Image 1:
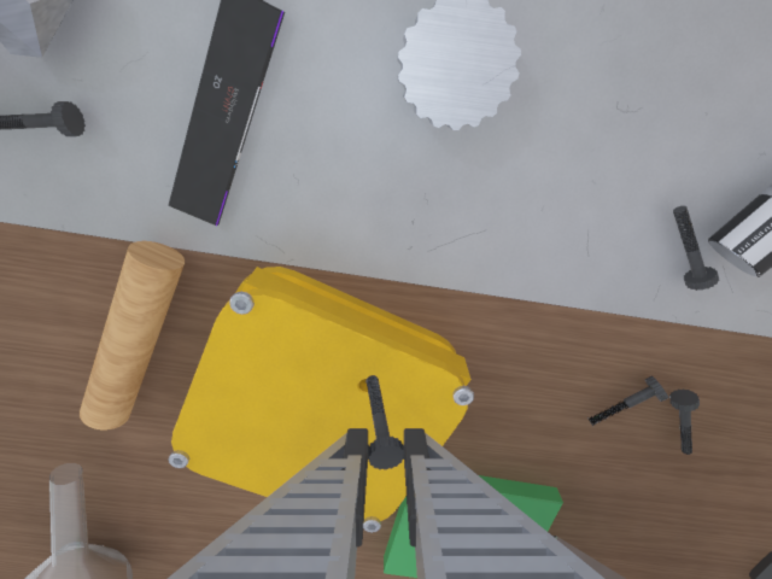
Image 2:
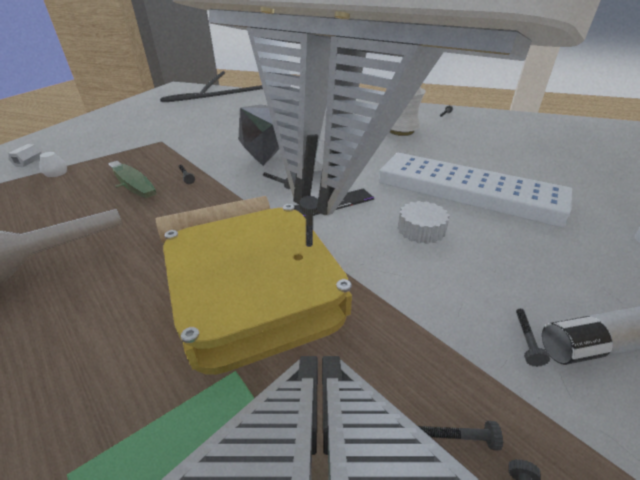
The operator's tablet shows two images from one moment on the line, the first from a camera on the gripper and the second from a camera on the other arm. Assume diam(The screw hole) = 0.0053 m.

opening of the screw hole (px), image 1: [366, 386]
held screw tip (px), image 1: [372, 379]
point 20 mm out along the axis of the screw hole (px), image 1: [363, 429]
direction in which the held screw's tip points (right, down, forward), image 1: [-0.16, -0.52, 0.84]
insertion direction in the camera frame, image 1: [0.00, -0.42, 0.91]
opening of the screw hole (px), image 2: [298, 256]
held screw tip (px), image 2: [309, 244]
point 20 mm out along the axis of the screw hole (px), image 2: [296, 224]
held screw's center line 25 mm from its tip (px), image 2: [309, 208]
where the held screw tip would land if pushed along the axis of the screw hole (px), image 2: [309, 252]
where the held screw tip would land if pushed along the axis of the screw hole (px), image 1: [372, 369]

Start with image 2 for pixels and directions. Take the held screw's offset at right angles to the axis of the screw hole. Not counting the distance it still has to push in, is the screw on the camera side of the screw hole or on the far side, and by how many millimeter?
On the far side, 3 mm.

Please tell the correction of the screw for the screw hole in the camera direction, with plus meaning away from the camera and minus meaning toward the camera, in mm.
-3 mm

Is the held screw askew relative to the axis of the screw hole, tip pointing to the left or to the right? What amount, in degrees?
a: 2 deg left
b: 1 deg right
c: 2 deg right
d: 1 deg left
a

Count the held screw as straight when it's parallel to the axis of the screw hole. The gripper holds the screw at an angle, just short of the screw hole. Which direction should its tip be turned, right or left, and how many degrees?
Right, 2 degrees

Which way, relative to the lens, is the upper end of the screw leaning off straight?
Toward the lens

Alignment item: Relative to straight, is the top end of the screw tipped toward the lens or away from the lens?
The top end is tipped 11° toward the lens.

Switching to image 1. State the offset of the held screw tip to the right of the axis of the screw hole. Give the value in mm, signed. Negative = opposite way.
+2

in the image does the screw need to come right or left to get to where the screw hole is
left
